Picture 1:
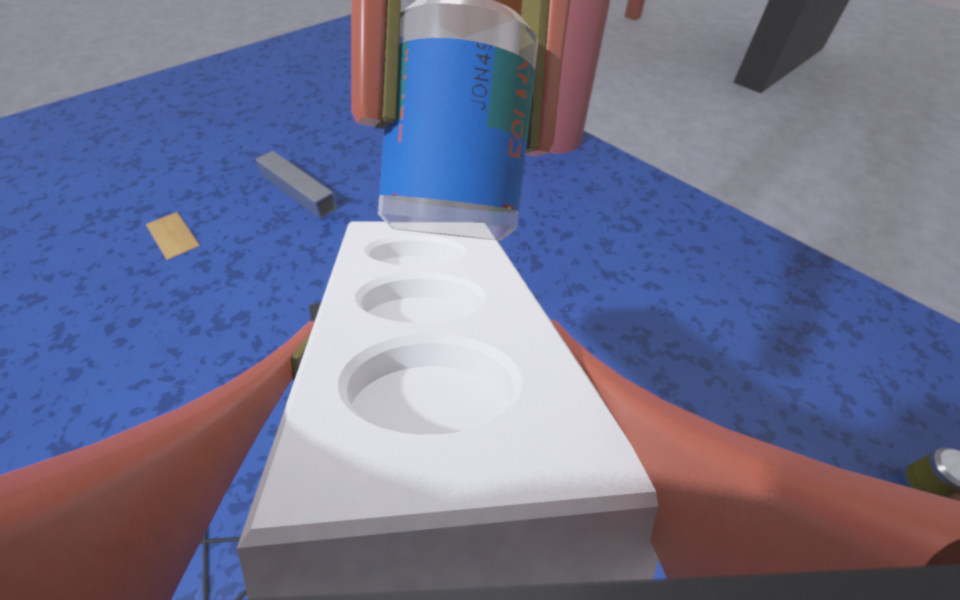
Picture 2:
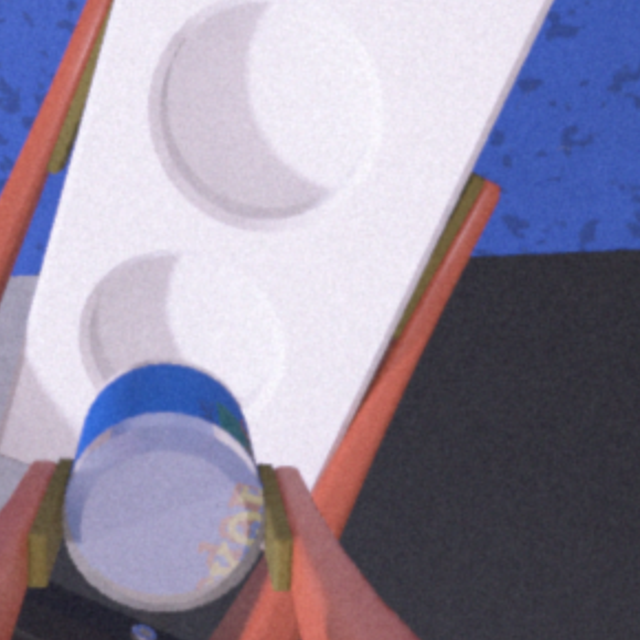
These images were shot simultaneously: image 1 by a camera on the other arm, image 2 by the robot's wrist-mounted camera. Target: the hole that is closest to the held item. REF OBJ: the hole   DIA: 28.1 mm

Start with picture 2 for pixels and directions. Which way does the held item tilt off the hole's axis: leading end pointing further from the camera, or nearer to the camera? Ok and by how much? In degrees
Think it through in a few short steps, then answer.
Leading end at (165, 433)
30 mm back along its center line: (164, 528)
If it were straight, that would be at (113, 578)
The difference has a component of 57.0 px nearer to the camera
At about 7.78 px/mm, that's 57.0 / 7.78 = 7.3 mm
Its tail end leans asin(7.3 / 30) = 14° that way, so its leading end points further from the camera
=> further, 14 degrees
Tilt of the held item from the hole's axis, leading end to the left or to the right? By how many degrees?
left, 6 degrees
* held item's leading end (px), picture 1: (446, 234)
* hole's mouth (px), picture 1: (431, 375)
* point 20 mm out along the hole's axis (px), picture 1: (432, 264)
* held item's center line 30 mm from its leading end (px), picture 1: (467, 23)
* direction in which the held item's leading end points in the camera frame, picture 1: [-0.11, 0.98, 0.14]
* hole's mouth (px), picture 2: (180, 348)
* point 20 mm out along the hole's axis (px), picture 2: (155, 414)
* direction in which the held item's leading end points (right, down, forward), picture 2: [-0.06, -0.33, 0.94]
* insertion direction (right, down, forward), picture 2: [0.12, -0.50, 0.86]
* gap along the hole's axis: 24.5 mm
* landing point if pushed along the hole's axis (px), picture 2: (195, 350)
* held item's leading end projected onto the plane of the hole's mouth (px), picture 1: (444, 373)
